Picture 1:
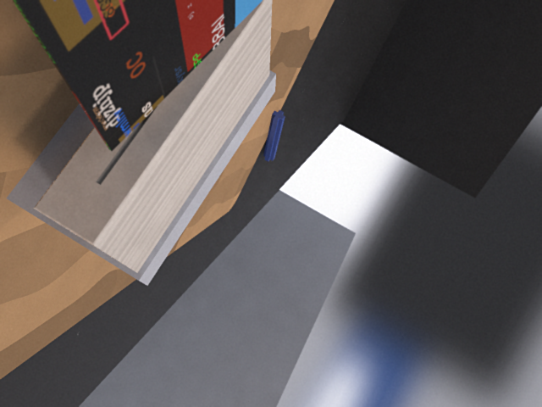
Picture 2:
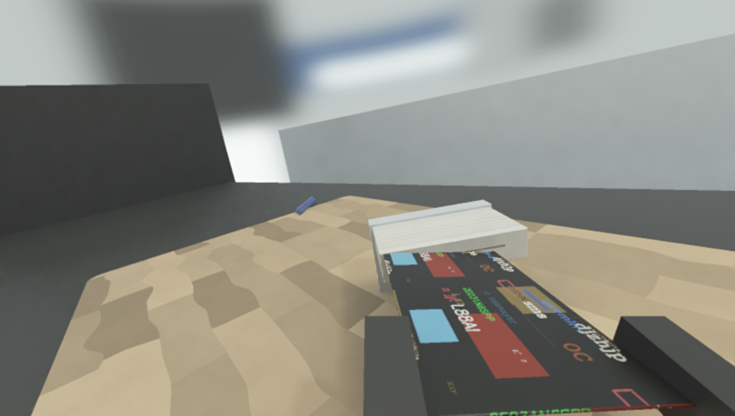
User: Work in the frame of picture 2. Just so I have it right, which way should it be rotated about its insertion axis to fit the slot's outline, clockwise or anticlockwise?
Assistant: Anticlockwise
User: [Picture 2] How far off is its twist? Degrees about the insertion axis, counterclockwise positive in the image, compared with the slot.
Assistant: -8.8
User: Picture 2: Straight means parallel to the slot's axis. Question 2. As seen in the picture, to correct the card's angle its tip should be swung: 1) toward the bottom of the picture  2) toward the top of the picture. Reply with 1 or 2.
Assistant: 2
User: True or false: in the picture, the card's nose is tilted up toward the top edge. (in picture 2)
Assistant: False
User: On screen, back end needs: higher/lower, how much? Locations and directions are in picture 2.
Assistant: Lower, 2.5°
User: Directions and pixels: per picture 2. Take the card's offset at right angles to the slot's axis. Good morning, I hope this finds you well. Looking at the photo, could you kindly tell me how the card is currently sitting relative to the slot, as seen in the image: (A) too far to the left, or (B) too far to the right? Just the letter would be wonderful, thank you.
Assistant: A
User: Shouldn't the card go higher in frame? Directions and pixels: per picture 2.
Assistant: No
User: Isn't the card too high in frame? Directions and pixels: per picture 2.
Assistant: Yes
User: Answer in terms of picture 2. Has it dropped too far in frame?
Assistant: No
